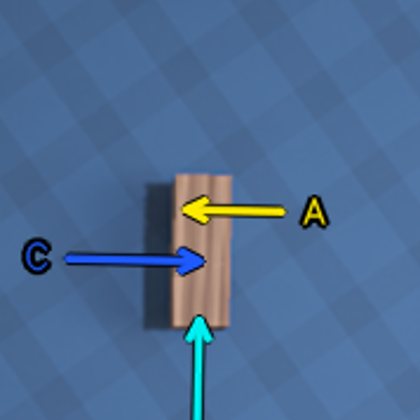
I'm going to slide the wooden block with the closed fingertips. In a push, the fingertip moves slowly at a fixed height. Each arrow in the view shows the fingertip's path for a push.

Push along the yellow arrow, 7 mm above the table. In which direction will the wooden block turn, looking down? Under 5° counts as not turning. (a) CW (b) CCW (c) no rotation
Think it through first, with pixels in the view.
The push goes from (281, 211) to (186, 209).
In the view, it goes mostly left.
The center of mass is at (199, 254).
The push's line passes above the center of mass.
Pushing left, above the center of mass, turns it counterclockwise.
Answer: b
